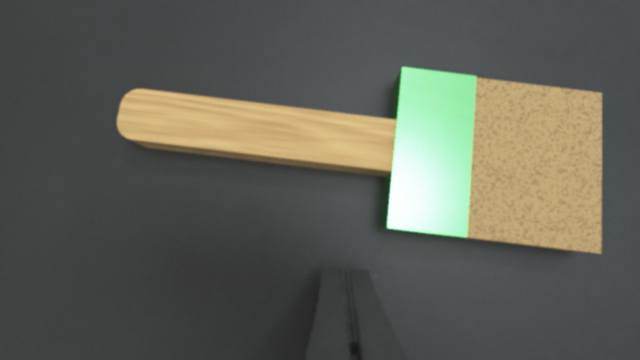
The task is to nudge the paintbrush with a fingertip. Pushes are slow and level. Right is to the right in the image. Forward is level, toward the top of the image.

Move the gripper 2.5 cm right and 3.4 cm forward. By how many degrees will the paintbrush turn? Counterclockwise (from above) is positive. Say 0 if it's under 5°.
11

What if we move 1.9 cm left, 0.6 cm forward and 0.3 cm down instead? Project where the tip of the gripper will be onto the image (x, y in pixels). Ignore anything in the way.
(289, 256)

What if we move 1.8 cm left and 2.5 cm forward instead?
(291, 198)
